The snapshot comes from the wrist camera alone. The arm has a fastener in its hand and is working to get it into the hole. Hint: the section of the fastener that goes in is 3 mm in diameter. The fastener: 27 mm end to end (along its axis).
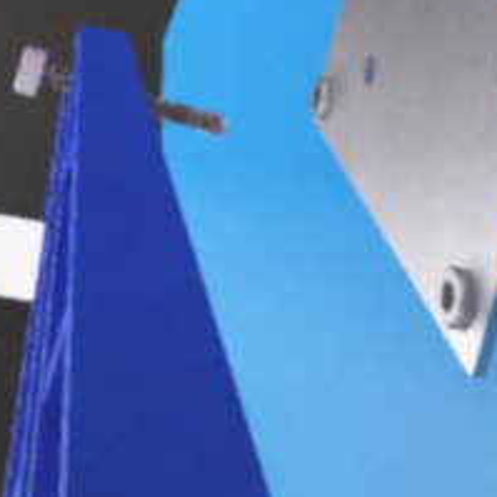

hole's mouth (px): (370, 70)
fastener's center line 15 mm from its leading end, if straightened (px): (107, 105)
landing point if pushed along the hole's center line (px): (407, 161)
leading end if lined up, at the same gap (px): (207, 38)

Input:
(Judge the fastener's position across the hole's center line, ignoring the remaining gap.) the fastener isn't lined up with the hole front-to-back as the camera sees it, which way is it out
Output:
forward, toward the camera

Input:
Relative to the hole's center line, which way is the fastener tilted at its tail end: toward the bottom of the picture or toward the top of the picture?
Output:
up

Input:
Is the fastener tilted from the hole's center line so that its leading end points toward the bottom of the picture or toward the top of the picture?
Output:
down

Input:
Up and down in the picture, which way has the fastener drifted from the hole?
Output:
Down

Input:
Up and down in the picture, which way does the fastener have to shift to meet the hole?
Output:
Up

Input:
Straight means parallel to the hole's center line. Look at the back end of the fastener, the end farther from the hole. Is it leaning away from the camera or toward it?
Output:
Away
